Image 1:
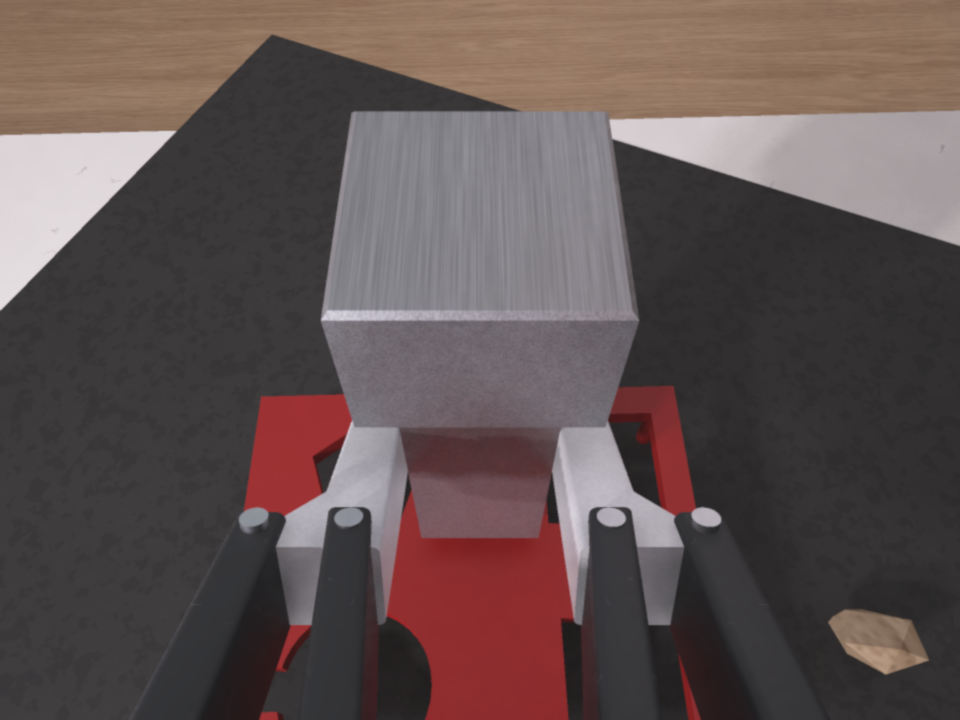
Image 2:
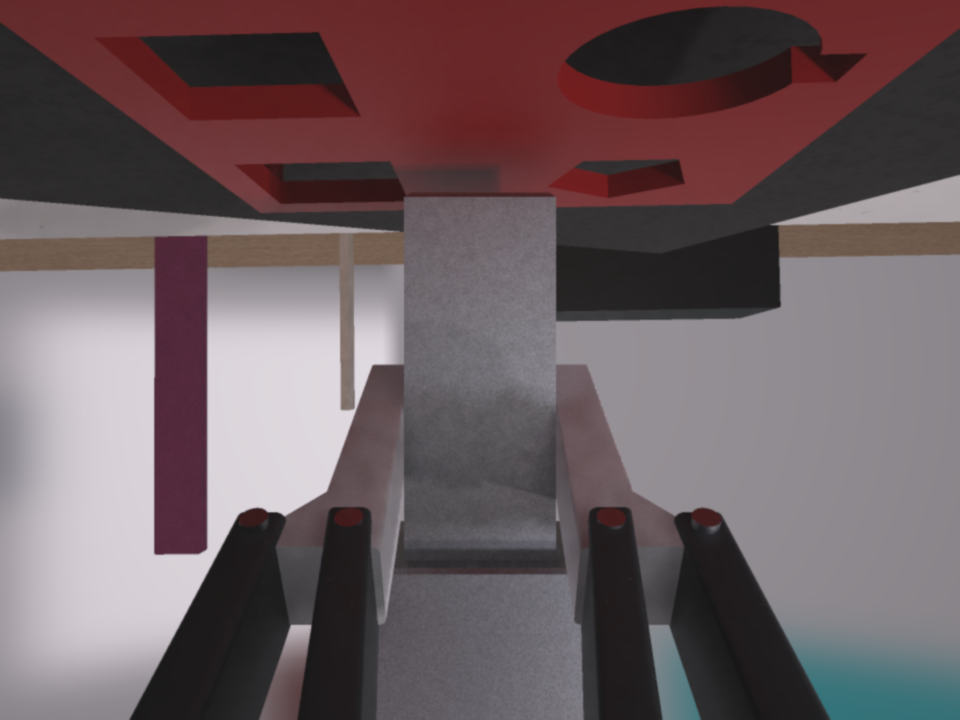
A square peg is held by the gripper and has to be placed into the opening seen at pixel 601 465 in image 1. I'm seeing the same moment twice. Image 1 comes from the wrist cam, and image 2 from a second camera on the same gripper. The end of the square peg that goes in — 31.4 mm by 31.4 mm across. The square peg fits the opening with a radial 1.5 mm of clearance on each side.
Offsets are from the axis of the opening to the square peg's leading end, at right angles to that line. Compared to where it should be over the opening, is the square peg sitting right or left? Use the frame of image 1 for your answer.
left
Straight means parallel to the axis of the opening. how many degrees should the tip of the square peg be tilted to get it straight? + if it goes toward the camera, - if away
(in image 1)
-2°
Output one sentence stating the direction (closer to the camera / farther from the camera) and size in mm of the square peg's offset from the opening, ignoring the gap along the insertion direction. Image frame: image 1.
The square peg is 15.9 mm closer to the camera.
